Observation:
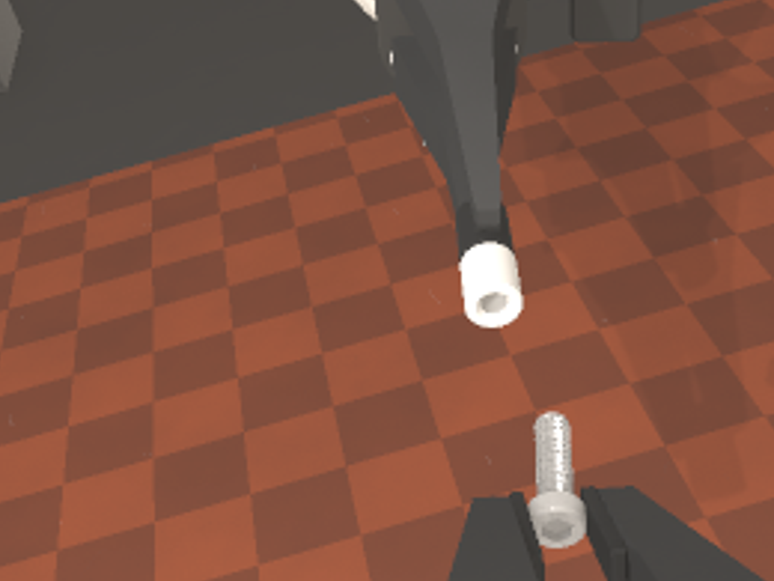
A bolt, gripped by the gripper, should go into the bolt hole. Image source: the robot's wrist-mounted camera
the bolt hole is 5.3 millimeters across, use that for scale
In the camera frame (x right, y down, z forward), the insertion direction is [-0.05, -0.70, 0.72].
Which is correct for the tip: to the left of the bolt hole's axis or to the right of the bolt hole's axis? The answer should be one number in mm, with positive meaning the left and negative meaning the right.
-6.3

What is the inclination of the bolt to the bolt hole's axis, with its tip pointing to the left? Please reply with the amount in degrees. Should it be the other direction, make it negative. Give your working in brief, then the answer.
Tip at (552, 424)
20 mm back along its center line: (556, 528)
If it were straight, that would be at (572, 536)
The difference has a component of 14.0 px to the left
At about 7.75 px/mm, that's 14.0 / 7.75 = 1.8 mm
Its back end leans asin(1.8 / 20) = 5° that way, so its tip points to the right
So: -5

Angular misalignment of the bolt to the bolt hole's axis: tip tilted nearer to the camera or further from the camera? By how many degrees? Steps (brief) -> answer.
If it were straight, the bolt would be seen about 48° from end-on
It's seen about 42° from end-on
Its back end leans 48 - 42 = 6° nearer to the camera, so its tip points further from the camera
So: 6 degrees further

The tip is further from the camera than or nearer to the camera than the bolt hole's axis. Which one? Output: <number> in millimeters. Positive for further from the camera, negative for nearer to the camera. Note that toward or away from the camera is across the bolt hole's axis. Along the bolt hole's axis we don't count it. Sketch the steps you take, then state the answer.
Tip at (552, 424), bolt hole at (494, 306)
Gap along the axis ≈ 56.7 mm
Pushed straight in, it lands at (510, 193)
Its miss has a component of 109.2 px nearer to the camera
Scale that way ≈ 4.2 px/mm
Offset = 109.2 / 4.2 = 26.0 mm
So: -26.0

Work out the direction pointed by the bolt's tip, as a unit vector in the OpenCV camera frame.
[0.05, -0.63, 0.77]

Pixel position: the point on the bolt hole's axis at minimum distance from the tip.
(527, 540)
